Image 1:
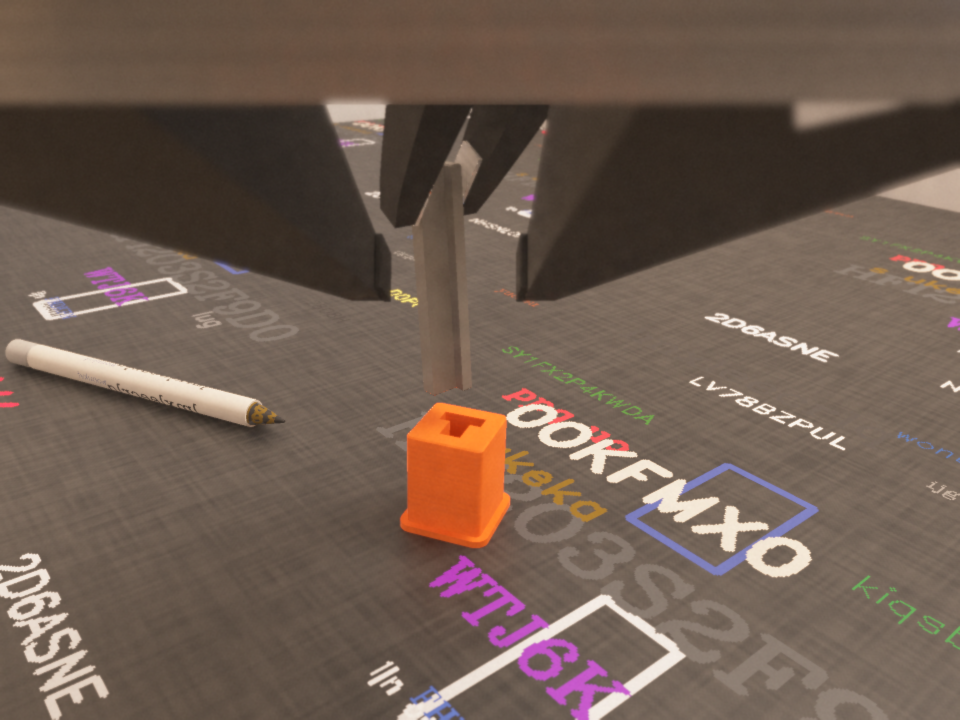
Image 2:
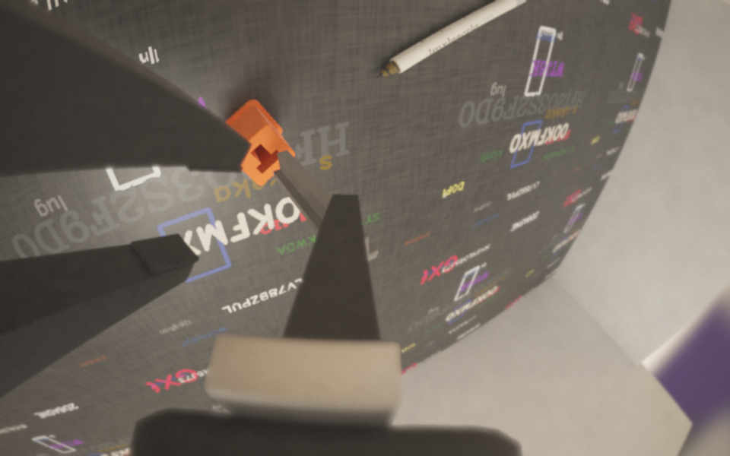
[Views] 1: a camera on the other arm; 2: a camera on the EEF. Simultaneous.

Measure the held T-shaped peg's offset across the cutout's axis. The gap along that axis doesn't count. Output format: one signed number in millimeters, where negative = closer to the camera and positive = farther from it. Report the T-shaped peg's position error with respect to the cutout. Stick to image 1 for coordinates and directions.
4.7
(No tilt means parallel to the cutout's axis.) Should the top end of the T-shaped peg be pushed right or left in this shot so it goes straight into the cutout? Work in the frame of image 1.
Right.
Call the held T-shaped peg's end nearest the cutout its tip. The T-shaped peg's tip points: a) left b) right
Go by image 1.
b
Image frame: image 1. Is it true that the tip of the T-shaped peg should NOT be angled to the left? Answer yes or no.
no
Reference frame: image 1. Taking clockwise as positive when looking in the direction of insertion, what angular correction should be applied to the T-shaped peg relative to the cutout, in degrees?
-30°
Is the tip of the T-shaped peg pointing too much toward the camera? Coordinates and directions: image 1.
Yes
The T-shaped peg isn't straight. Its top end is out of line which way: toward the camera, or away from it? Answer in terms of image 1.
away
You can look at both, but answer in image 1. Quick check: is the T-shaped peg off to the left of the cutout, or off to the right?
It's off to the left.
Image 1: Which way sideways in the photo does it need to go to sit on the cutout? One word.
right
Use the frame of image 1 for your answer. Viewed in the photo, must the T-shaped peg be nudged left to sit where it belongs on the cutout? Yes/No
No
